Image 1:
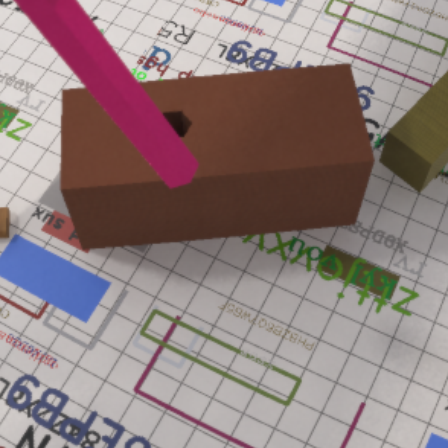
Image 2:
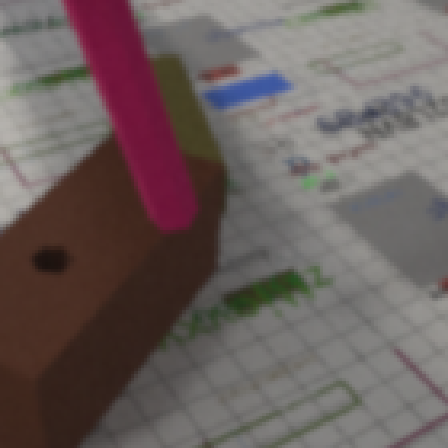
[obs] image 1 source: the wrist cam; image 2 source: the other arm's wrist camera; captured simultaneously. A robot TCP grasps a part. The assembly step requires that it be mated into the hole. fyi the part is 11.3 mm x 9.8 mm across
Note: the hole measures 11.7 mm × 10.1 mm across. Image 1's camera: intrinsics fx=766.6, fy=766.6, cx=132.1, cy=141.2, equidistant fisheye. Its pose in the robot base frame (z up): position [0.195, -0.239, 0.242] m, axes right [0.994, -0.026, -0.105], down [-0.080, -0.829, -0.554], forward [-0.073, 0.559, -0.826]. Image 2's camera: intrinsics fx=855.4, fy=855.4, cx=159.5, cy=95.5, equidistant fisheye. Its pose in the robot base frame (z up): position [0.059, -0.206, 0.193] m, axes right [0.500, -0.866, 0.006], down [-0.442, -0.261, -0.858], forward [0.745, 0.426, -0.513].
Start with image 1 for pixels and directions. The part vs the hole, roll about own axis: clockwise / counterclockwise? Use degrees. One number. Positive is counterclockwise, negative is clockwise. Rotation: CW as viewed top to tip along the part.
0.0
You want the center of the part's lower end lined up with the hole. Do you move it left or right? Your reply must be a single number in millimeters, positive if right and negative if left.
-0.2
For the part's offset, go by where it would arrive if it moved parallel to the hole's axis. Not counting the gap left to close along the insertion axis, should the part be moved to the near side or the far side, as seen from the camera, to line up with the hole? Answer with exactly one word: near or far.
far
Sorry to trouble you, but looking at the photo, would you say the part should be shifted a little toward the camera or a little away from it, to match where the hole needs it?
away
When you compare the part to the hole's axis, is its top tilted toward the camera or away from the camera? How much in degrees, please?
Away, 4.3°
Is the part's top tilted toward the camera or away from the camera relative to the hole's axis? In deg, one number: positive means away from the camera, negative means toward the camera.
4.3
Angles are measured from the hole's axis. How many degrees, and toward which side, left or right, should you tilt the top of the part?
20.4 degrees, right
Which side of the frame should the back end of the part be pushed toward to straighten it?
Right
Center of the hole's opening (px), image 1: [173, 124]
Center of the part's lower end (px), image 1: [179, 170]
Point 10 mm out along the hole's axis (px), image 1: [171, 105]
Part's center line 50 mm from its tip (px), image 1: [84, 50]
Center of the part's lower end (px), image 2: [174, 212]
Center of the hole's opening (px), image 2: [52, 259]
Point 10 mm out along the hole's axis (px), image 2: [49, 229]
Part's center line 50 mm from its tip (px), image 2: [116, 57]
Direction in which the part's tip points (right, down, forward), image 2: [0.22, 0.66, 0.71]
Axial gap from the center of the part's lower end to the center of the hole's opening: 29.4 mm
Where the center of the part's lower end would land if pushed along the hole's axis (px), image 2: [172, 304]
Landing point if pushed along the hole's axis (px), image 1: [184, 222]
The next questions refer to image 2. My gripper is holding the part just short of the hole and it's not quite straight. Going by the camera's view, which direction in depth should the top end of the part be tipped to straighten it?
Away from the camera
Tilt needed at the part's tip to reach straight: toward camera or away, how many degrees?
Toward, 15.3°
